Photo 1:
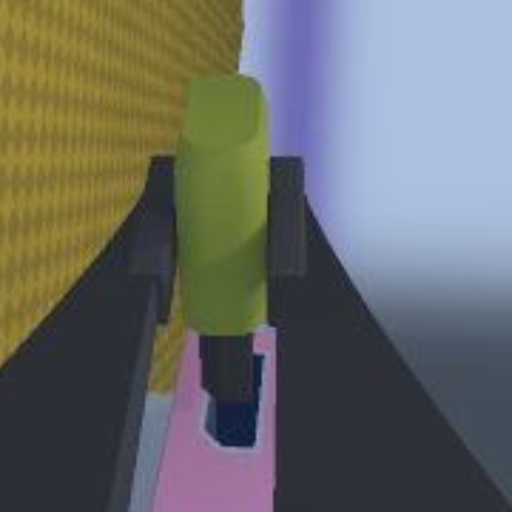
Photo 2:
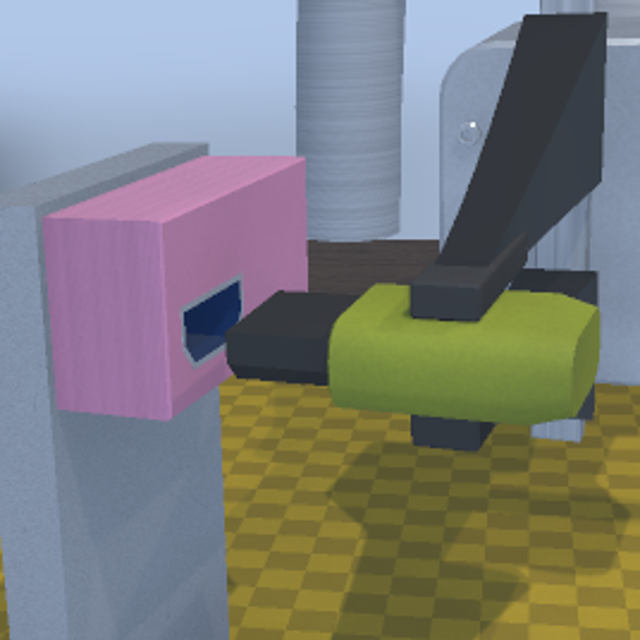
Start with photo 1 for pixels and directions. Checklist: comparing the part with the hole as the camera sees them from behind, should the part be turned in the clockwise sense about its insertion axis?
Yes

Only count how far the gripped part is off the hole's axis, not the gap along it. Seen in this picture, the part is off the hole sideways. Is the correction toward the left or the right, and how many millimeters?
Toward the right, 0.9 mm

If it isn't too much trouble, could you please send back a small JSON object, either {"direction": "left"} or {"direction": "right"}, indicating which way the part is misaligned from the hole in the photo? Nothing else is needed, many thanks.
{"direction": "left"}

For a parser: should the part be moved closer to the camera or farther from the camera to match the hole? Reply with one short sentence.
It should be moved closer to the camera.

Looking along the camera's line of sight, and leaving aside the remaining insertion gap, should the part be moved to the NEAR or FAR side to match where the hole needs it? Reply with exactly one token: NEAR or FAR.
NEAR
